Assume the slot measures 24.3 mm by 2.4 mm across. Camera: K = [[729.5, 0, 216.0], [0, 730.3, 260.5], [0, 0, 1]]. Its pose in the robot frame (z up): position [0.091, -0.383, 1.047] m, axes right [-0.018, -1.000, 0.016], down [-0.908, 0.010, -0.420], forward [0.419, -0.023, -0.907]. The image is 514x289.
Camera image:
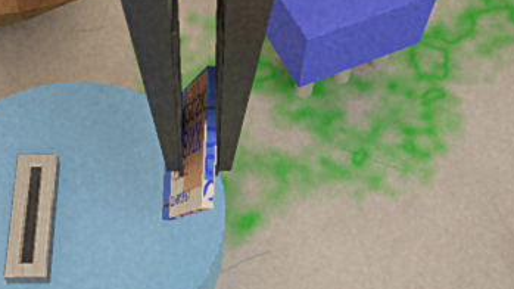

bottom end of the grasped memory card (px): (169,163)
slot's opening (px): (31,212)
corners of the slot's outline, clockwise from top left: (30,165), (40,165), (31,261), (20,261)
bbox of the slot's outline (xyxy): [20, 165, 40, 261]
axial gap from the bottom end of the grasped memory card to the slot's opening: 13.9 mm
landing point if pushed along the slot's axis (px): (171,196)
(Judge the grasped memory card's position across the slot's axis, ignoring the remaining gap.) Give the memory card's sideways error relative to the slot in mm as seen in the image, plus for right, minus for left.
+31.3 mm
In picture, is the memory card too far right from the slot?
Yes
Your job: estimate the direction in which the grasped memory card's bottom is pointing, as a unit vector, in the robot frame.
[0.40, 0.26, -0.88]
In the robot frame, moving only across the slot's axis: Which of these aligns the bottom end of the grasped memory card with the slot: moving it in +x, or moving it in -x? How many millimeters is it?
-x, 3.8 mm
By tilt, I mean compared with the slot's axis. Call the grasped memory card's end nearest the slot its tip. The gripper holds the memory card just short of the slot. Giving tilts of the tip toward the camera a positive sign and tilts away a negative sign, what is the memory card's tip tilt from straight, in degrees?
-27°
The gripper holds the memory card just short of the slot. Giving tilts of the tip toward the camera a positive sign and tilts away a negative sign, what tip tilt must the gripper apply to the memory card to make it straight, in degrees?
+27°
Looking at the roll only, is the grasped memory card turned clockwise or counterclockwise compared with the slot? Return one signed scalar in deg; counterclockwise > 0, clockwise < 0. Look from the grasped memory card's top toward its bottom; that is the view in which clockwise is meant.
0
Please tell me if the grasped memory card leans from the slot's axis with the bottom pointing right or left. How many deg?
left, 8°
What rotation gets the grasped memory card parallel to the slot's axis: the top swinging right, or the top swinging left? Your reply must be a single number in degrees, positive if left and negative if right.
8
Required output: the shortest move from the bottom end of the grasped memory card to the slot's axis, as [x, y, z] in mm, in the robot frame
[-3.8, 31.4, 0.0]
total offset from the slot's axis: 31.7 mm
